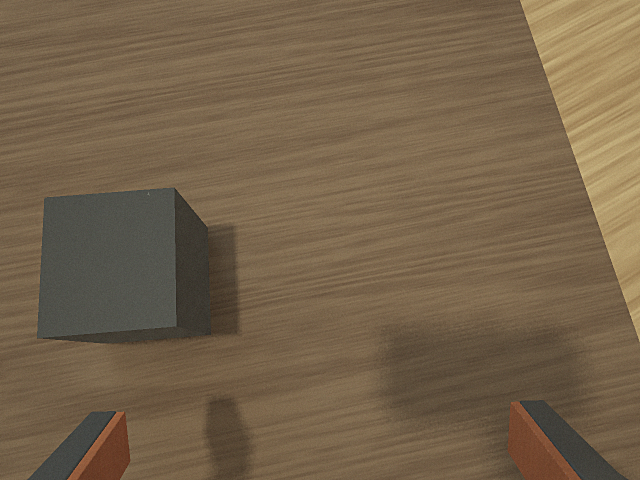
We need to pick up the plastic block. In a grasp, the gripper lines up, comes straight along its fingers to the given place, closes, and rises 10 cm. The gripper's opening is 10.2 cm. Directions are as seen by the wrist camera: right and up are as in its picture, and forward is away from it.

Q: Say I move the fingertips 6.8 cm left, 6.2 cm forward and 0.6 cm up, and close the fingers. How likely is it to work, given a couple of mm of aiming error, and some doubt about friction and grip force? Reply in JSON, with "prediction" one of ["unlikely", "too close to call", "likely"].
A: {"prediction": "too close to call"}

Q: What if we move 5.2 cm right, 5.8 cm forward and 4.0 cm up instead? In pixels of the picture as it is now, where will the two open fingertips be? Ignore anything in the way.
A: (320, 271) and (583, 265)

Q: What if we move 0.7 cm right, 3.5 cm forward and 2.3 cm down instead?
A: (190, 461) and (490, 453)

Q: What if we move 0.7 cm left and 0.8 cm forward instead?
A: (116, 424) and (473, 415)

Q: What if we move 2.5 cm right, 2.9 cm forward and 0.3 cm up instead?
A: (240, 390) and (550, 382)

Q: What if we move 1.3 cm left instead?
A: (79, 436) and (459, 426)

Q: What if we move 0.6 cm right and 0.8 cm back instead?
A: (138, 448) and (542, 438)

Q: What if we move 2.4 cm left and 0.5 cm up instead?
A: (39, 417) and (419, 407)
